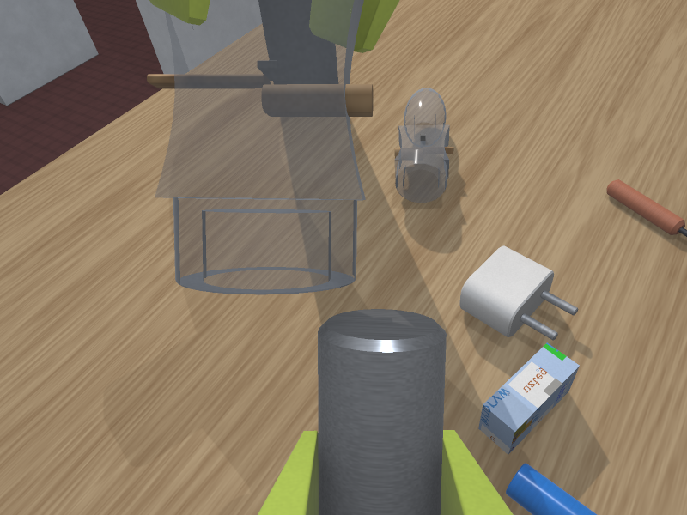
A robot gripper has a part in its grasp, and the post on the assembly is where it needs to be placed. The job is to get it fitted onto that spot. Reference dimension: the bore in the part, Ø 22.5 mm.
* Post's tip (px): (381, 322)
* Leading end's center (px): (267, 278)
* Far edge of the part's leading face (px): (275, 266)
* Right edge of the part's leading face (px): (355, 279)
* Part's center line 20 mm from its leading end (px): (267, 165)
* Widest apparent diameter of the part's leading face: 180 px
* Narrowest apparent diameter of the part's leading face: 28 px
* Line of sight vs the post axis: 74 degrees
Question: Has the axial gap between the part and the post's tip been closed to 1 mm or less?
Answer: No
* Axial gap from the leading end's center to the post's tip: 7 mm
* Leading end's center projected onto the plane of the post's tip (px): (268, 315)
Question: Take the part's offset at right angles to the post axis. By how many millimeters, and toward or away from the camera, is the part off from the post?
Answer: 5 mm away from the camera.
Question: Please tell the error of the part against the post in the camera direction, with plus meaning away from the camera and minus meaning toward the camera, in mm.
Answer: +5 mm
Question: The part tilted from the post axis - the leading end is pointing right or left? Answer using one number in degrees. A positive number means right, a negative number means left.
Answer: -1
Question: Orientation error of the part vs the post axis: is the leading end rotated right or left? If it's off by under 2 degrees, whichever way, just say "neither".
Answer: neither
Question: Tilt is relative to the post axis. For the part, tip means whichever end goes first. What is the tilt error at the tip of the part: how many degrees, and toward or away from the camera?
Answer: 2° toward the camera
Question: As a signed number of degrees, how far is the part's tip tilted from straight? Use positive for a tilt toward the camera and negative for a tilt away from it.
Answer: +2°
